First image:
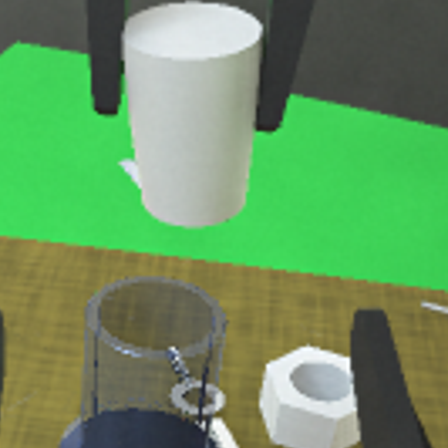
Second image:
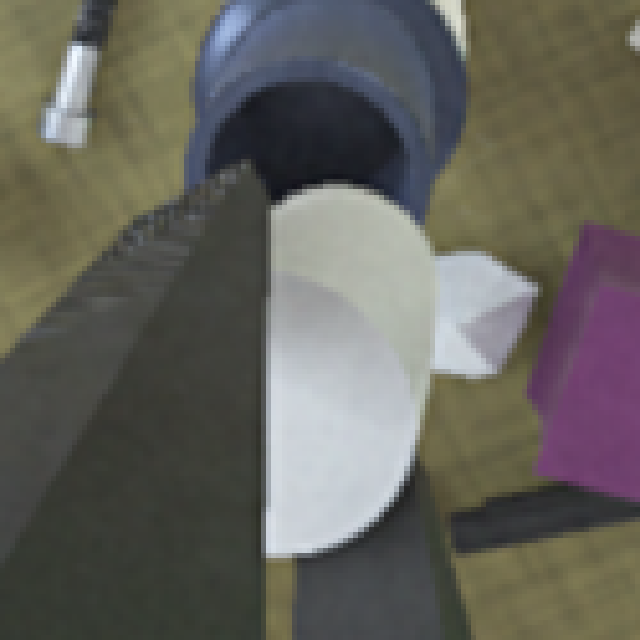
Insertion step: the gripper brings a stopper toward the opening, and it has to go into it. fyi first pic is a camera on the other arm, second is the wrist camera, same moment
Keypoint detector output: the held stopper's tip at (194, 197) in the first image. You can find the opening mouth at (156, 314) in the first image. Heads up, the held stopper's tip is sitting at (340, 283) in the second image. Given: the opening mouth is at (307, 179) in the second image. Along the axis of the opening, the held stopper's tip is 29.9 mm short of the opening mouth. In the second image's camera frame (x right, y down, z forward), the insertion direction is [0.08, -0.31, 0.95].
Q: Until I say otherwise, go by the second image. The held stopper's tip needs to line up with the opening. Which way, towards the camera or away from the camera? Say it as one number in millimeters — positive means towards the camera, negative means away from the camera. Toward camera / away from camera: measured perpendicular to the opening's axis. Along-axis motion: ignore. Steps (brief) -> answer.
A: The second image: tip at (340, 283), opening at (307, 179)
The first image: tip at (194, 197), opening at (156, 314)
Let g be the gap along the axis, d the offset away from the second image's camera, and s the offset to the right in the second image
s ≈ 6.6 mm
In the second image it looks 10.6 mm out along the axis: 0.3 g + 0.95 d - 0.05 s = 10.6
In the first image it looks 26.5 mm out along the axis: 0.82 g - 0.38 d + 0.44 s = 26.5
Solving: g = 29.8 mm, d = 2.1 mm
=> 2.1
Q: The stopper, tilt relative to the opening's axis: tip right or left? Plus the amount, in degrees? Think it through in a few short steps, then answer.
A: Tip at (340, 283)
30 mm back along its center line: (286, 375)
If it were straight, that would be at (322, 393)
The difference has a component of 39.4 px left
At about 10.25 px/mm, that's 39.4 / 10.25 = 3.8 mm
Its back end leans asin(3.8 / 30) = 7° that way, so its tip points right
=> Right, 7°
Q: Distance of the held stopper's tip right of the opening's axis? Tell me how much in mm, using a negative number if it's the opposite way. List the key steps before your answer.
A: Tip at (340, 283), opening at (307, 179)
Gap along the axis ≈ 29.9 mm
Pushed straight in, it lands at (353, 203)
Its miss has a component of 50.0 px right
Scale that way ≈ 7.55 px/mm
Offset = 50.0 / 7.55 = 6.6 mm
=> 6.6
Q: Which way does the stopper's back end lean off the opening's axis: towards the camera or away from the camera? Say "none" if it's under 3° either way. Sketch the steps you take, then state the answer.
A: Tip at (340, 283)
30 mm back along its center line: (286, 375)
If it were straight, that would be at (322, 393)
The difference has a component of 8.7 px towards the camera
At about 9.28 px/mm, that's 8.7 / 9.28 = 0.9 mm
Its back end leans asin(0.9 / 30) = 2° that way, so its tip points away from the camera
=> none
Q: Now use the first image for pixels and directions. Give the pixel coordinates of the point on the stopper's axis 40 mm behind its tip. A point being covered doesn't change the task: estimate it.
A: (191, 32)
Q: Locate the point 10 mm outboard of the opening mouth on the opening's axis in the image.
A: (160, 278)
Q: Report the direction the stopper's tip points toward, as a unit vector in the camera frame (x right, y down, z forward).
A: [0.03, 0.77, 0.63]
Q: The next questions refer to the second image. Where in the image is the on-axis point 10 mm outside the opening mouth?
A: (301, 203)
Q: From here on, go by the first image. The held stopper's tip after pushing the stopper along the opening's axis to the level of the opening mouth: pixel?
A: (181, 307)
